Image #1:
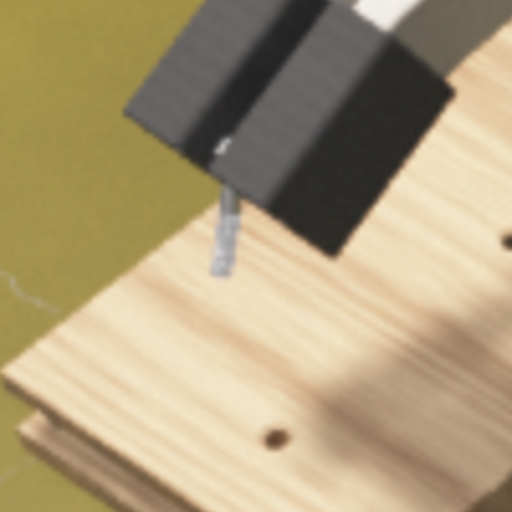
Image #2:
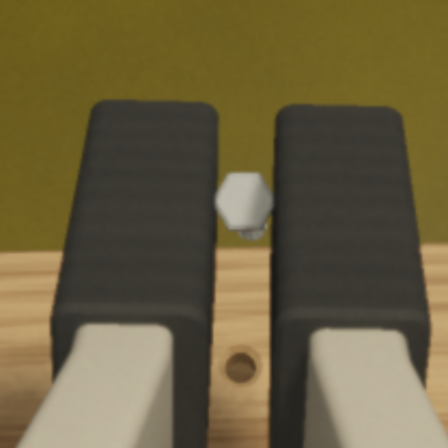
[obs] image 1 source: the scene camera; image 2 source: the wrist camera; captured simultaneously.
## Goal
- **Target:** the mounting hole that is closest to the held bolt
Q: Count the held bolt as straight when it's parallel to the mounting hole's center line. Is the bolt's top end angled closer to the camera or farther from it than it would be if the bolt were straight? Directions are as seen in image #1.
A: It's angled farther from the camera.

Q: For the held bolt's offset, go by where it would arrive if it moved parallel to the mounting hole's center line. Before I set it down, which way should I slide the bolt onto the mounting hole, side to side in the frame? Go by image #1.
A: Right

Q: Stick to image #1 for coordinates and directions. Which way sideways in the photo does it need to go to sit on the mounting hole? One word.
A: right

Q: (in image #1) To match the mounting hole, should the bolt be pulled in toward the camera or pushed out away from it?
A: Pushed out

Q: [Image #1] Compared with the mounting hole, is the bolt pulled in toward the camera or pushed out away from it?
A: Pulled in

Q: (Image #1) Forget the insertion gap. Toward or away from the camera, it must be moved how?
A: Away from the camera

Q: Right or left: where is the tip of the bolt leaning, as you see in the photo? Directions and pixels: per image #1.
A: left
